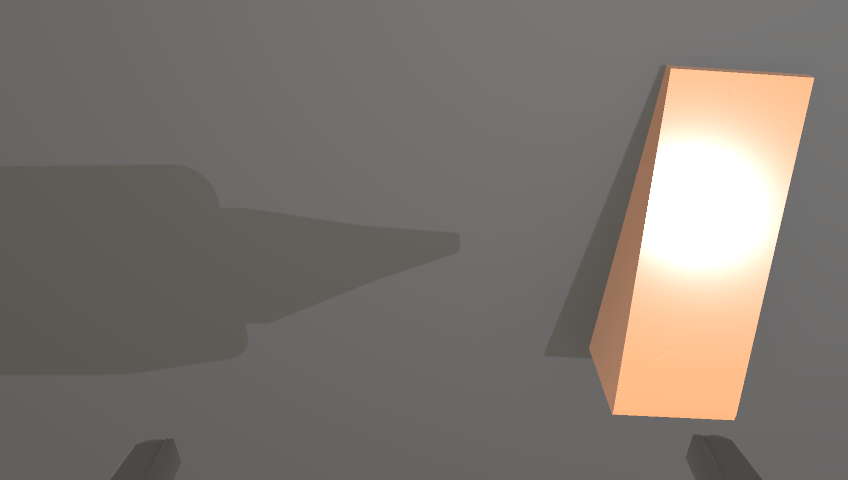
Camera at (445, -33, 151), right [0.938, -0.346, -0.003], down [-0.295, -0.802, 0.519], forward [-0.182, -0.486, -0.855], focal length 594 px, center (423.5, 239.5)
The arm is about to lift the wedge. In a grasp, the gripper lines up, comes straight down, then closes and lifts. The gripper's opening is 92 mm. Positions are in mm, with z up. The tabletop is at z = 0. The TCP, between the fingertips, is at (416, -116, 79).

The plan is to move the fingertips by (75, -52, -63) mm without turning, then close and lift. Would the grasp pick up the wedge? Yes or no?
Yes

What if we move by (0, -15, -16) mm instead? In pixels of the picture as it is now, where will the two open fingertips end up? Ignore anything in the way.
(243, 432) and (669, 428)
